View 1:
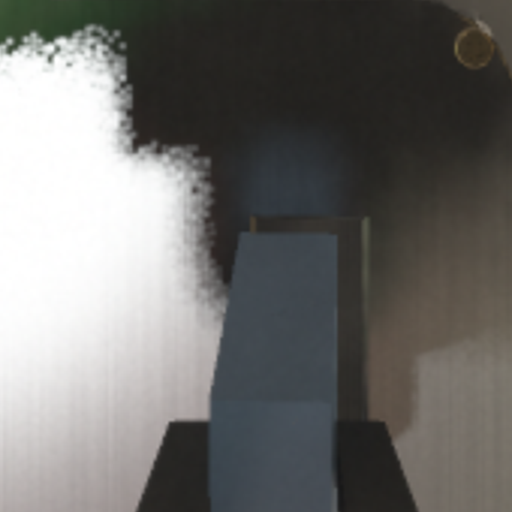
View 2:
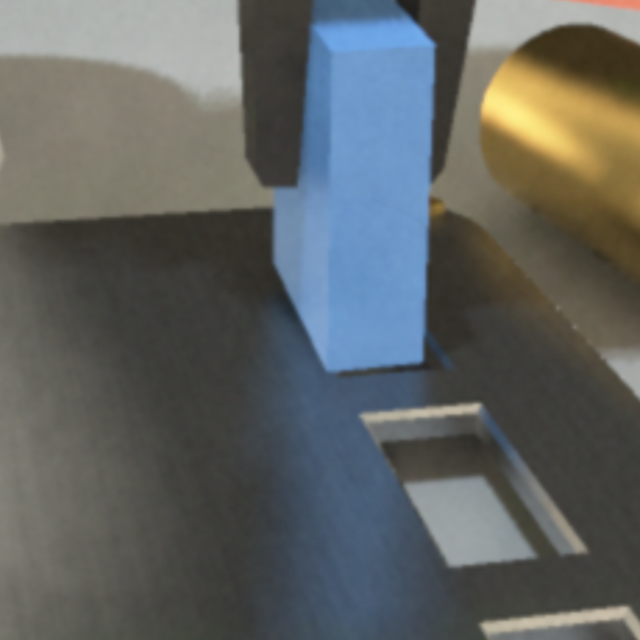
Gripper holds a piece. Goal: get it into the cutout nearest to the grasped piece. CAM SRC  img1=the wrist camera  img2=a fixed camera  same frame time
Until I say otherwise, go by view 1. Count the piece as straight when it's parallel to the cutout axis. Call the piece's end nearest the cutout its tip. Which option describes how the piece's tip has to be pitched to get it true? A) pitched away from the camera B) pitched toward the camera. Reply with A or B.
A

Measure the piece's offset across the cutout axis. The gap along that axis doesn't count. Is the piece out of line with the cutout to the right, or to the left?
left

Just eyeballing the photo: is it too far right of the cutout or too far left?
It's too far left.
